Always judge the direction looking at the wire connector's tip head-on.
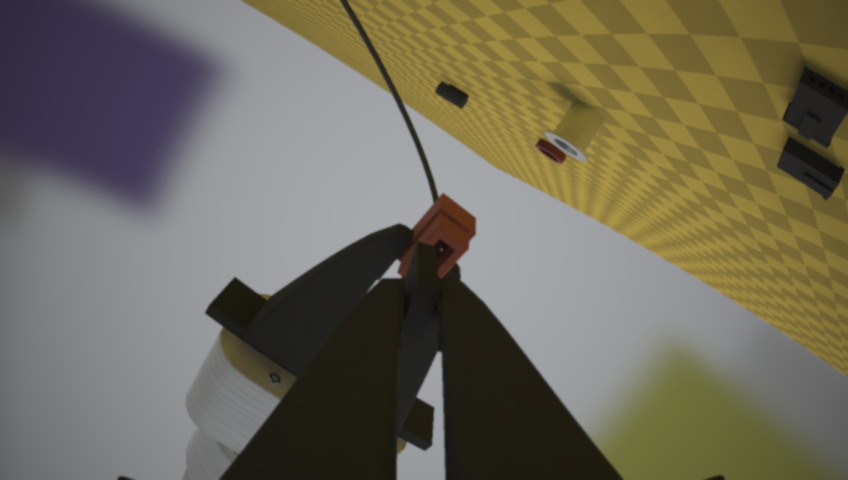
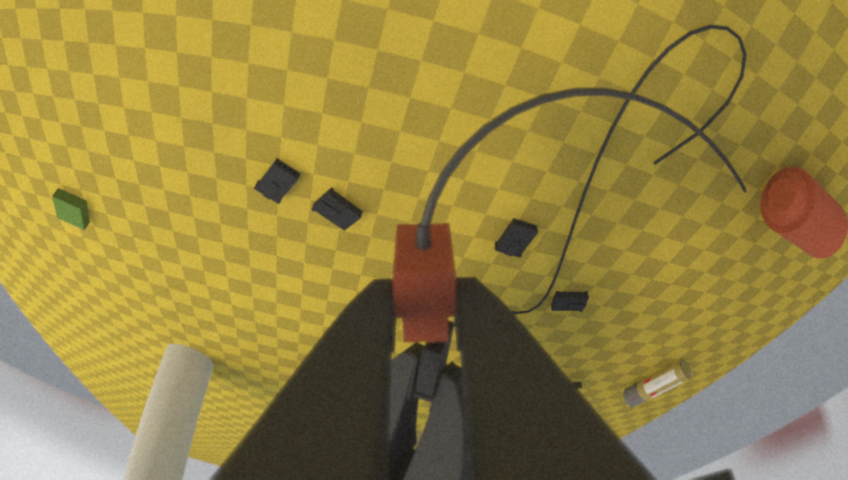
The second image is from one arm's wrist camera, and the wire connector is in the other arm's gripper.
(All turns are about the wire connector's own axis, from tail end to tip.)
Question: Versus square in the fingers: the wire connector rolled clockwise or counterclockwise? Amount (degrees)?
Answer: counterclockwise, 16.9°
